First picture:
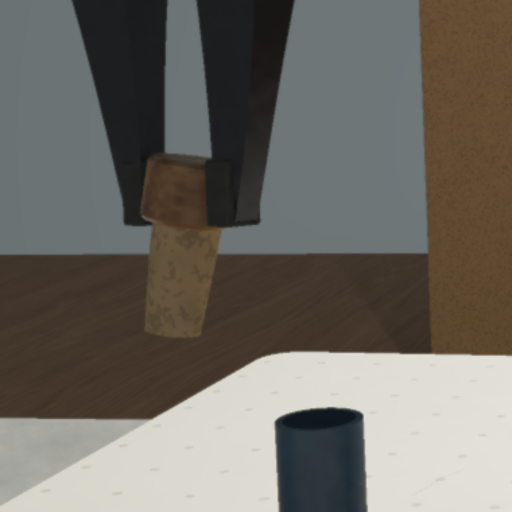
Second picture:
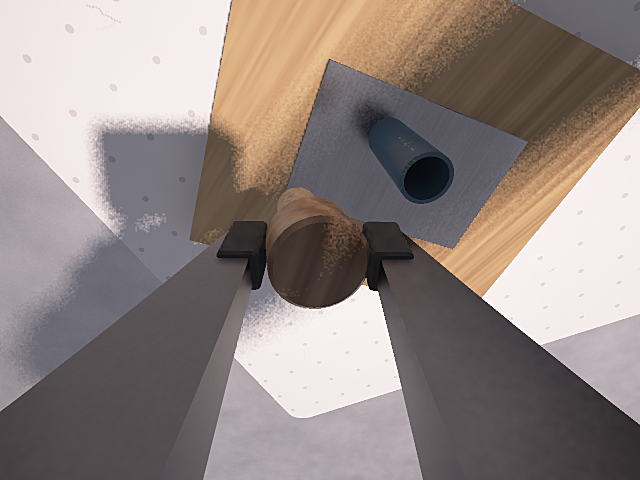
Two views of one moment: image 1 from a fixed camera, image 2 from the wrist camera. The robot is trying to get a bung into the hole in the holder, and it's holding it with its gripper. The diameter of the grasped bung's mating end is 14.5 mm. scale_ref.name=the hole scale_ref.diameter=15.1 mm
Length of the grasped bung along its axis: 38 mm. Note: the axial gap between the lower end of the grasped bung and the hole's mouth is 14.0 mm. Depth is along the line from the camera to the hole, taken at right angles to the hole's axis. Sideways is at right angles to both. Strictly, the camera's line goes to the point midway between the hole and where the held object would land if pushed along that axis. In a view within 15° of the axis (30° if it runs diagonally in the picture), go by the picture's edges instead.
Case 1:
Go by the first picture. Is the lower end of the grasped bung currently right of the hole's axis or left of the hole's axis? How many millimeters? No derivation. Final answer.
29 mm left

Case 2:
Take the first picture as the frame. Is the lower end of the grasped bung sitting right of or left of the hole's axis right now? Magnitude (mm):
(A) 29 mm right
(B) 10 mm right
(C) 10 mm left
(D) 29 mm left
D

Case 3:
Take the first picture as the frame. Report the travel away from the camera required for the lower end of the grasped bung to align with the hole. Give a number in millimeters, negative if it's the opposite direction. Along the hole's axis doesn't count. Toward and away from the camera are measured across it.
-32

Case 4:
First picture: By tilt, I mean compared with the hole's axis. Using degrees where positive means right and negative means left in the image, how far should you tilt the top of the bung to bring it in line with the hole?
-10°

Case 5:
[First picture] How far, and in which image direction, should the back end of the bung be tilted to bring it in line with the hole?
10° to the left
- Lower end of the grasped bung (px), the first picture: (172, 331)
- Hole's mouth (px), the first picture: (319, 418)
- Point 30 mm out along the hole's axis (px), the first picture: (313, 275)
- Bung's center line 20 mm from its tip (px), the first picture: (184, 242)
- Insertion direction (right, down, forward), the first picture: [0.02, 1.00, 0.09]
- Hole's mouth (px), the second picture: (426, 179)
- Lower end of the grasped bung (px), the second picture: (297, 207)
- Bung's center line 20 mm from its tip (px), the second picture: (307, 232)
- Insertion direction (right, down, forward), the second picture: [-0.04, -0.55, 0.84]
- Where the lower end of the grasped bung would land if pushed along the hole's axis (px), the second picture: (296, 188)
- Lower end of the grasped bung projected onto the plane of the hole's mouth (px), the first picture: (175, 393)
